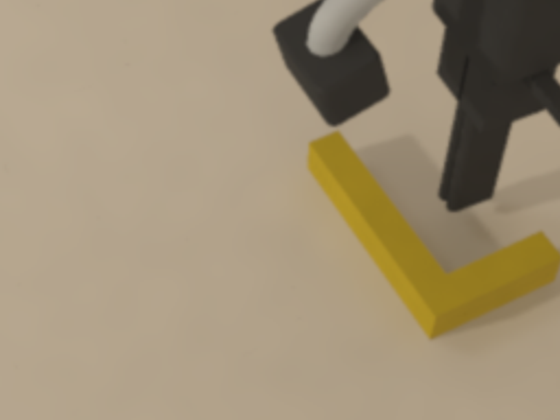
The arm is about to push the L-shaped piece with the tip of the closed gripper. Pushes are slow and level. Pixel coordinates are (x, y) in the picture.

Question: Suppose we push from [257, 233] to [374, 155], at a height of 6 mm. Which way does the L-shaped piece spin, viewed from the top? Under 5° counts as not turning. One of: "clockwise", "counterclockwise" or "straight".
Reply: clockwise
